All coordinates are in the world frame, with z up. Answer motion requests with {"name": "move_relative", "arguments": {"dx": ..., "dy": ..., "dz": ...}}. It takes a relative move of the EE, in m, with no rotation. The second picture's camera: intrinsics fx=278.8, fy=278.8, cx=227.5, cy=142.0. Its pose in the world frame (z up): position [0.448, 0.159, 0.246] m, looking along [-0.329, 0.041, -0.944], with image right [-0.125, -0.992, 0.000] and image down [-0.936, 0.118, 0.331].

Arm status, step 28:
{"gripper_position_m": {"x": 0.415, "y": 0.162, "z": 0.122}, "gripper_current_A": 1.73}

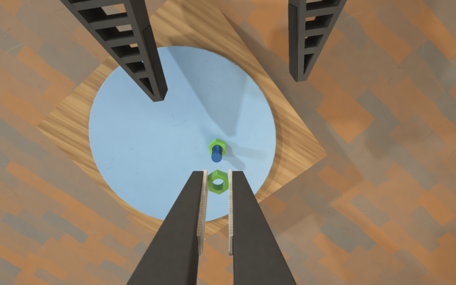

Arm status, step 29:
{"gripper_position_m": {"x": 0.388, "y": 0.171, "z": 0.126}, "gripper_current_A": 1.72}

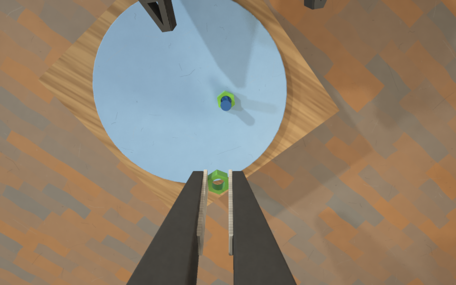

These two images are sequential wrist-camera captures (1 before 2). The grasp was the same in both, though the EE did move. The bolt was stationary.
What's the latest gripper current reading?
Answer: 1.72 A

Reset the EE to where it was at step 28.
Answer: {"name": "move_relative", "arguments": {"dx": 0.027, "dy": -0.009, "dz": -0.004}}
